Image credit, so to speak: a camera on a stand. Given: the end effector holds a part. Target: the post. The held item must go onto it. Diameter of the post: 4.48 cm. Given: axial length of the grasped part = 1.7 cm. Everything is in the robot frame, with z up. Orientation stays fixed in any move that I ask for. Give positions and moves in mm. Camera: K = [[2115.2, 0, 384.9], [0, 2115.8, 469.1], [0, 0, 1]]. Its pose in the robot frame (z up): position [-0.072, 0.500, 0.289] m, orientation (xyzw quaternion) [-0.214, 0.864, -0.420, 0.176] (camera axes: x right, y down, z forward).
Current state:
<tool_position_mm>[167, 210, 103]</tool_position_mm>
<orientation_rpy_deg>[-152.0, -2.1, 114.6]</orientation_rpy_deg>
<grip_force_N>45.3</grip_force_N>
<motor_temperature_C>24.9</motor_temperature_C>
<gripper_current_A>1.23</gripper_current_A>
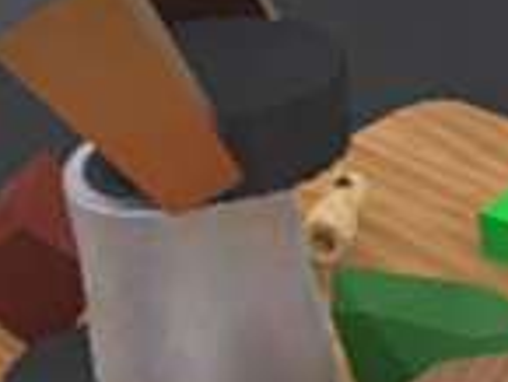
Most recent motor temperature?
24.9 C

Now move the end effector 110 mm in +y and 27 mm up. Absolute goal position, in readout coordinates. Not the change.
[167, 320, 130]
